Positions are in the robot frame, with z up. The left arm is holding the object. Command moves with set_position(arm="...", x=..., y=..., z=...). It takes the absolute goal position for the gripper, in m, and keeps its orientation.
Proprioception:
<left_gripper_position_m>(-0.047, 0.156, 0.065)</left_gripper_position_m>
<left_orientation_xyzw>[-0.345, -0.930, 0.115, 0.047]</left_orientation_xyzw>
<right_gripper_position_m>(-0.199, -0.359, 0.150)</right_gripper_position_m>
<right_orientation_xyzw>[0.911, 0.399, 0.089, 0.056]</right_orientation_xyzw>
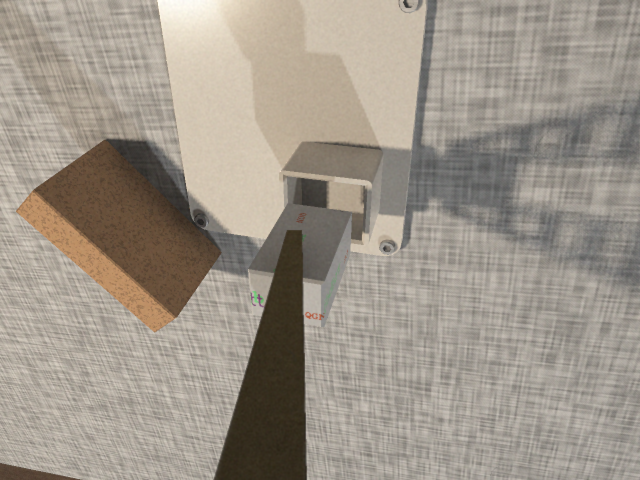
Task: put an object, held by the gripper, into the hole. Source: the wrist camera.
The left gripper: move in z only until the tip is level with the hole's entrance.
set_position(arm="left", x=-0.047, y=0.156, z=0.053)
